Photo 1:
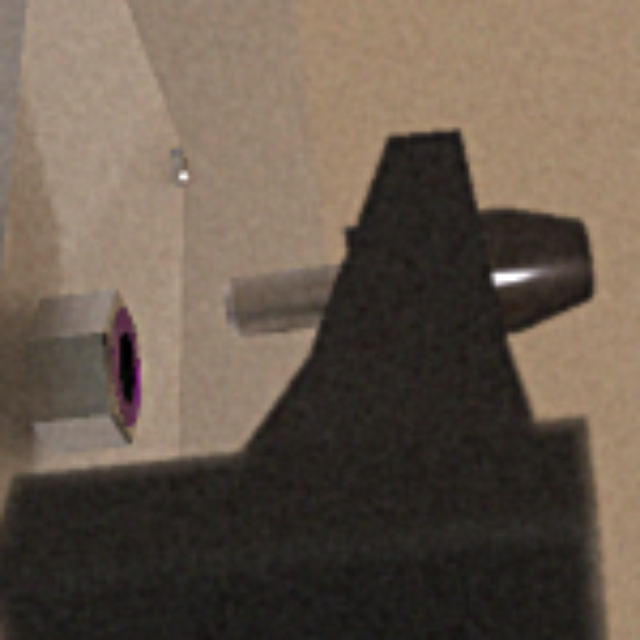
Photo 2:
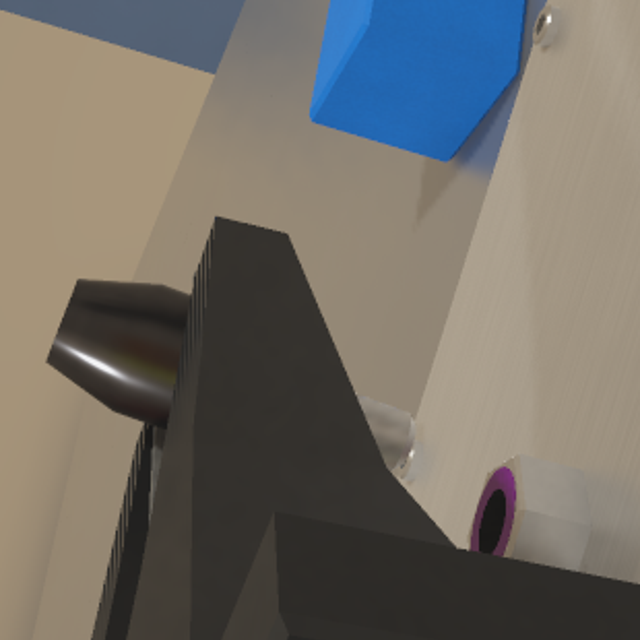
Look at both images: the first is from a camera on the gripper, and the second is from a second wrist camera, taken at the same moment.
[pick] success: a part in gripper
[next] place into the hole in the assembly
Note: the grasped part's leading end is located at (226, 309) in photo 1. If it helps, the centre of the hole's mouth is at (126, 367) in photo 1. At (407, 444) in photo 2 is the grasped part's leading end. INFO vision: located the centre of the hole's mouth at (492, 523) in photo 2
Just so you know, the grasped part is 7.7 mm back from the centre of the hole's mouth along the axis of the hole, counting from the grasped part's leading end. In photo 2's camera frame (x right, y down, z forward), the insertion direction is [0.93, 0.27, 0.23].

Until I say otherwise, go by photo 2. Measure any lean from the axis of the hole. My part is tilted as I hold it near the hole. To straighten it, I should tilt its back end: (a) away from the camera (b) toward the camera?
b

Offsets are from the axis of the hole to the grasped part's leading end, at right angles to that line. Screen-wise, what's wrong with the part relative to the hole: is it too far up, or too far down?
It's too far up on the screen.

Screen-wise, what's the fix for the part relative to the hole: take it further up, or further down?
Take it further down on the screen.

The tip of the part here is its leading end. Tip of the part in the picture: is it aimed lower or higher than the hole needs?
lower

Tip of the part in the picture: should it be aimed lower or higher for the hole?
higher
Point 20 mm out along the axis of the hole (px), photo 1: (364, 340)
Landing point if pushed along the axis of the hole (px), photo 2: (486, 465)
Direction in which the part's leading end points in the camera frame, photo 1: [-0.97, 0.12, -0.21]
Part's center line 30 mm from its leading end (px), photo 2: (92, 331)
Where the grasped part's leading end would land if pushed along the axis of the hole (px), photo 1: (138, 318)
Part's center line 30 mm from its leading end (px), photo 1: (556, 263)

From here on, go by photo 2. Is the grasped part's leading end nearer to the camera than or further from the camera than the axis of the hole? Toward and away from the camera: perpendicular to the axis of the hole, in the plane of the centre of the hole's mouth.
Further

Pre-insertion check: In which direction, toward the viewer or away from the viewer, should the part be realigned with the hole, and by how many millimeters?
Toward the viewer, 5.4 mm

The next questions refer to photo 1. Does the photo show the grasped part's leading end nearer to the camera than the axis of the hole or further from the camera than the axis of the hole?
Further
